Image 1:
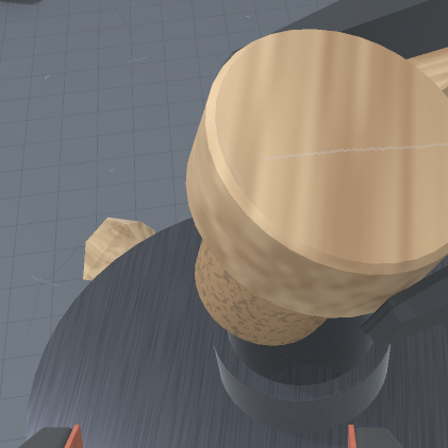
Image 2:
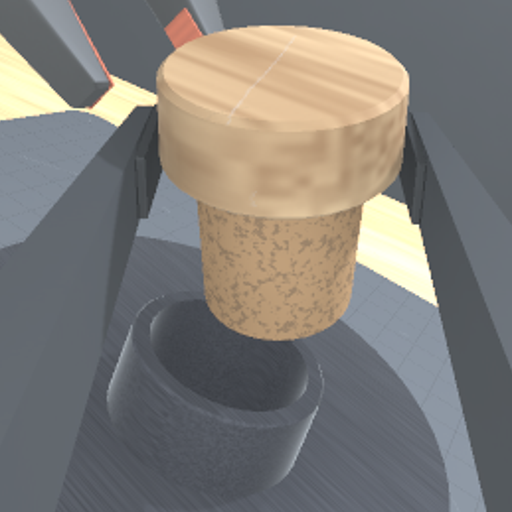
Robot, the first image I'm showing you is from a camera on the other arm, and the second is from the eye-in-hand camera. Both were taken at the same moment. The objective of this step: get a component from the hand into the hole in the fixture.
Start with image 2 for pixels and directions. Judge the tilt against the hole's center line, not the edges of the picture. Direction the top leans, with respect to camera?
Toward the camera.
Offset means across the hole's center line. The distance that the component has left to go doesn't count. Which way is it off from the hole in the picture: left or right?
Right
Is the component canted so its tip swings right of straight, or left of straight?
Right
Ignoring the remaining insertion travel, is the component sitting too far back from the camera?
Yes.
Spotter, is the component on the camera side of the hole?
No
